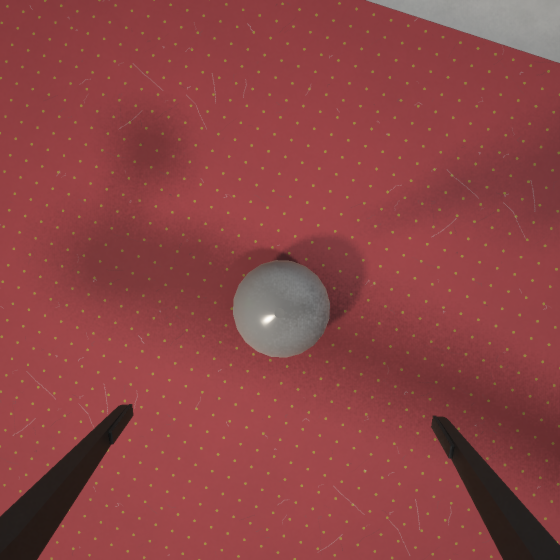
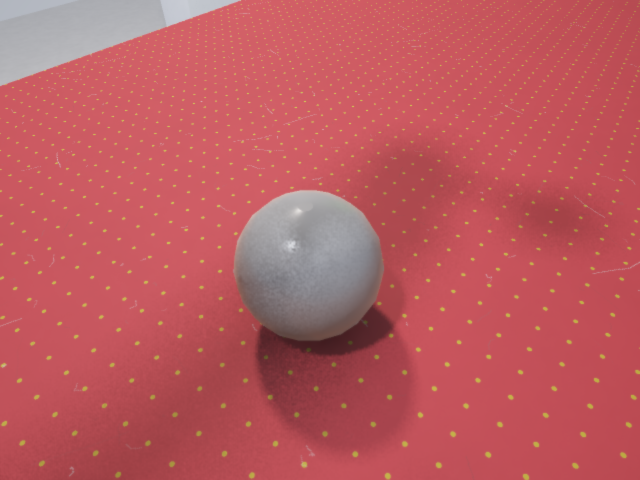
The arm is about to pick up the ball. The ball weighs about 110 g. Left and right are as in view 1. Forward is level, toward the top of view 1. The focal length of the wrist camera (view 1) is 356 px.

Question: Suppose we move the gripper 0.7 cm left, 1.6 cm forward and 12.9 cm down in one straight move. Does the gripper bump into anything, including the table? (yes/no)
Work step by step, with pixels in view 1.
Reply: Path of the gripper's tip: [280, 415] to [276, 323]
Height above the table: 17.1 cm to 4.2 cm
Nothing is in the way.
Answer: no

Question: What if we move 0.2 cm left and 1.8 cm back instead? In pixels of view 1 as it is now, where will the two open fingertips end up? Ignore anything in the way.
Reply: [128, 461] and [426, 474]

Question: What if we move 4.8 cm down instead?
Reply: [177, 373] and [392, 380]

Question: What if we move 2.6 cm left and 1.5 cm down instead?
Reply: [85, 394] and [347, 404]

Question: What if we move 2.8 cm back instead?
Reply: [133, 489] and [431, 503]
